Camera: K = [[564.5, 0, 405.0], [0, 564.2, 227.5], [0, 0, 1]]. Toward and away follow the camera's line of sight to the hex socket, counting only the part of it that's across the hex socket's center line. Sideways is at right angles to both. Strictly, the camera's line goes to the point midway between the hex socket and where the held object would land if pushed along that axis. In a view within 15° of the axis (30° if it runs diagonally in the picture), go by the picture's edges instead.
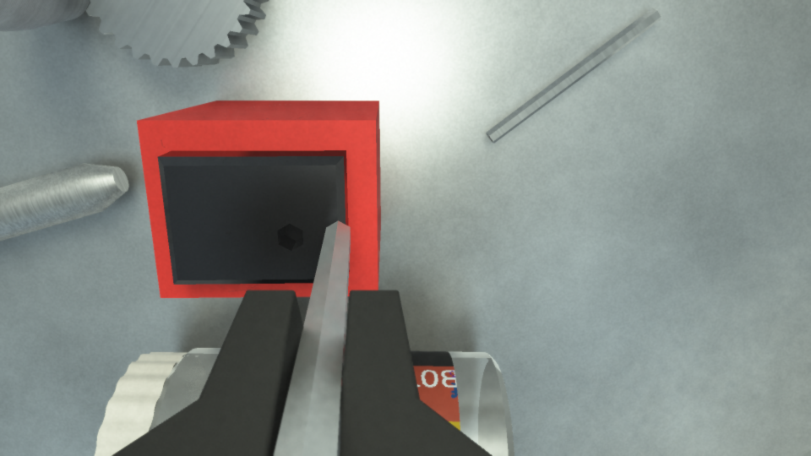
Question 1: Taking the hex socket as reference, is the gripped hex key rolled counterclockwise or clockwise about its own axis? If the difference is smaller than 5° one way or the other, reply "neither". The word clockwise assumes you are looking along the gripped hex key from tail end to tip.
neither
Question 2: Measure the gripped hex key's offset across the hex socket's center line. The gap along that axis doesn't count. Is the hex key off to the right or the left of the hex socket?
It's off to the right.
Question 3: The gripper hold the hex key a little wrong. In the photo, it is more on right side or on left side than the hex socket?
Right side
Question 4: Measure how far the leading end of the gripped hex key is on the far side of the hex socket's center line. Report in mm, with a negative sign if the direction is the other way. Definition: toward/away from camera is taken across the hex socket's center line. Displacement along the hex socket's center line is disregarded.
-4.8
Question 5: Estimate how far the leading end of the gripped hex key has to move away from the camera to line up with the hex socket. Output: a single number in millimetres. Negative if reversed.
4.8
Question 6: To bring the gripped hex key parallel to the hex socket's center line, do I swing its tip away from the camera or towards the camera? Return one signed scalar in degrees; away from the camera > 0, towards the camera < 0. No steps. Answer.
-4
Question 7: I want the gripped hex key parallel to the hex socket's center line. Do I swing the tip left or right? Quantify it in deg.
Right, 2°
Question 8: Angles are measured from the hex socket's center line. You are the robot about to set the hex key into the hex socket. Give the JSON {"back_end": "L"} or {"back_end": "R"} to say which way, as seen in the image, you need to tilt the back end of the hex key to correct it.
{"back_end": "L"}
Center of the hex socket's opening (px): (290, 237)
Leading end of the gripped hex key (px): (338, 233)
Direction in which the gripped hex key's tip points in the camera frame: [-0.08, -0.24, 0.97]
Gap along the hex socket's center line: 1.3 mm
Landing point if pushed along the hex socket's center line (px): (339, 231)
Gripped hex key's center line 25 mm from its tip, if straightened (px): (324, 282)
